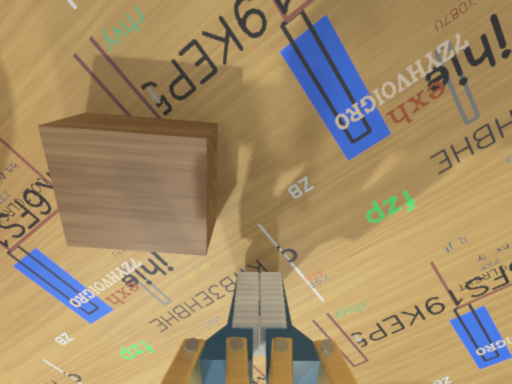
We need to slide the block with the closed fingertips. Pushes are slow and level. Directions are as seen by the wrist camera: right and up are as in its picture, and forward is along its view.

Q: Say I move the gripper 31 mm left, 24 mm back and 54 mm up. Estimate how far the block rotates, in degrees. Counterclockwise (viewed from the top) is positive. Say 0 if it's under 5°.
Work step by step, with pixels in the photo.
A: The push goes from [259, 285] to [180, 164].
In the photo, it goes mostly up.
The center of mass is at [144, 182]. Projected to the push's height, it's at [149, 178].
The push's line passes right of the center of mass.
Pushing up, right of the center of mass, turns it counterclockwise.
Answer: 39
